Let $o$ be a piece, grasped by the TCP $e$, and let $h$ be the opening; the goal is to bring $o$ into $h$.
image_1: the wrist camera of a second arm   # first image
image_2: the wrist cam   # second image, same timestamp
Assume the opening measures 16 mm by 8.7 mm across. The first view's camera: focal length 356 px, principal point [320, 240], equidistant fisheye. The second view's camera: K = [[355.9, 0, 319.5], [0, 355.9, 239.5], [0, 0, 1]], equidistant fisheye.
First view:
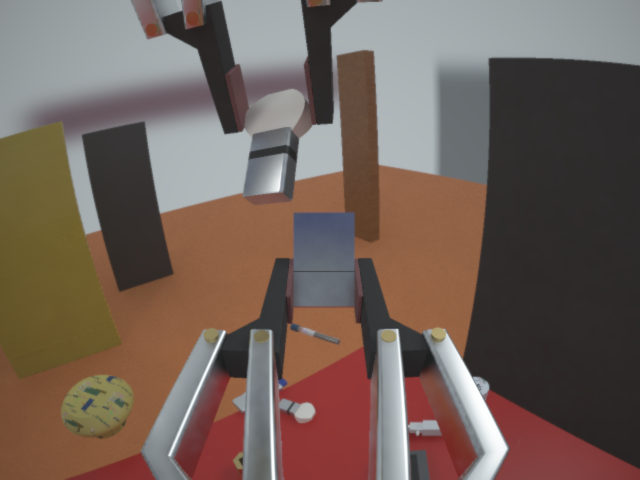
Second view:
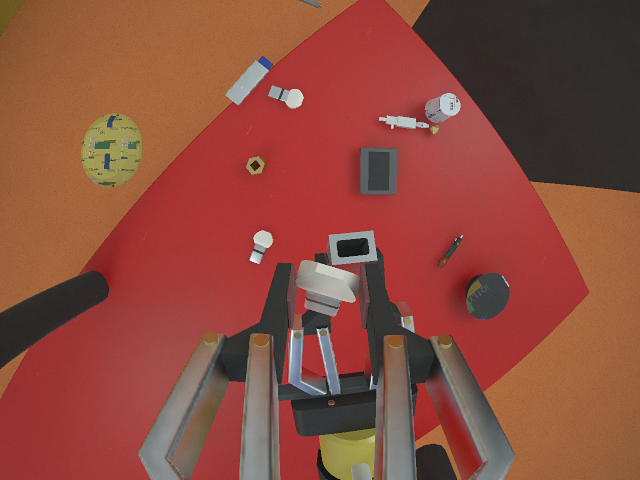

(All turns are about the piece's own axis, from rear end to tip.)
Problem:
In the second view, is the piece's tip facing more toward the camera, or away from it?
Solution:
Away

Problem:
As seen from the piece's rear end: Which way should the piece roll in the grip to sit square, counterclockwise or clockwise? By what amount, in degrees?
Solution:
Counterclockwise, 15.6 degrees

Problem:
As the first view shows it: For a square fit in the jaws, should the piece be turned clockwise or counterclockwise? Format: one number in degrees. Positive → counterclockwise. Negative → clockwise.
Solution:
-15.6
